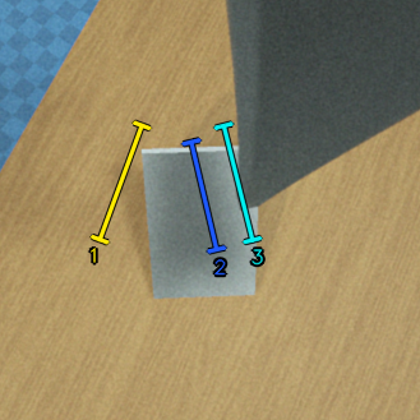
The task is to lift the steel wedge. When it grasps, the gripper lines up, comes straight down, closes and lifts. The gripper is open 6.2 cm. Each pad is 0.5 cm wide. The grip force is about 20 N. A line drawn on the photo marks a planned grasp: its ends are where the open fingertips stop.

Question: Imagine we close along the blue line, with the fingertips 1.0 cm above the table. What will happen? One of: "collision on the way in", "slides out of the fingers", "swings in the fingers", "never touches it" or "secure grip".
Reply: collision on the way in
